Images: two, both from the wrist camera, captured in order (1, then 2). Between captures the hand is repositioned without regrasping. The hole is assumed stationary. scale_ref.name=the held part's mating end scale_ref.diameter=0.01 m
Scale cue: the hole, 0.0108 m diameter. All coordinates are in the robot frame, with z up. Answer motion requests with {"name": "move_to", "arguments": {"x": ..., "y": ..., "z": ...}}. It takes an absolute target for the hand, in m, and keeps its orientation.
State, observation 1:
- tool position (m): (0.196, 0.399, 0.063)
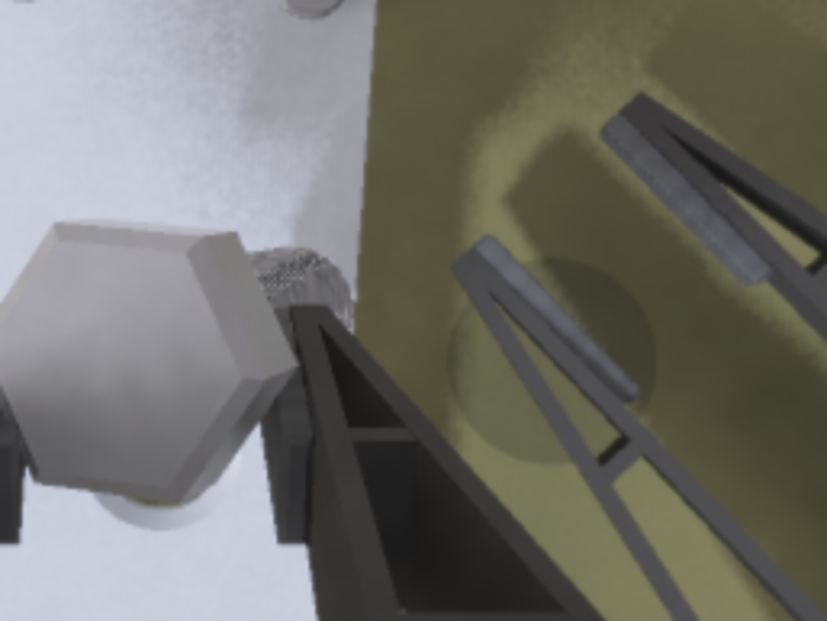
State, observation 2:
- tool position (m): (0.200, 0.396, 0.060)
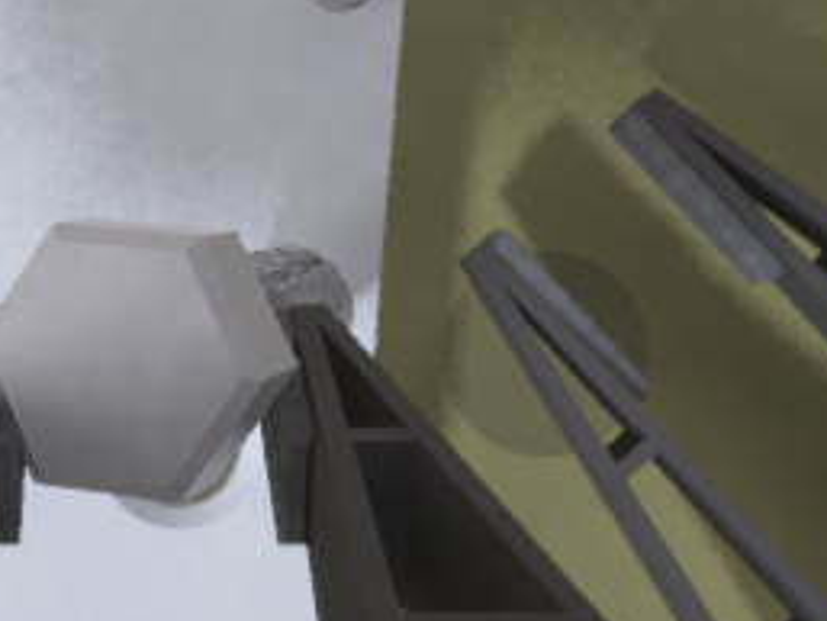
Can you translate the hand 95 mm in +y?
{"name": "move_to", "arguments": {"x": 0.200, "y": 0.491, "z": 0.060}}
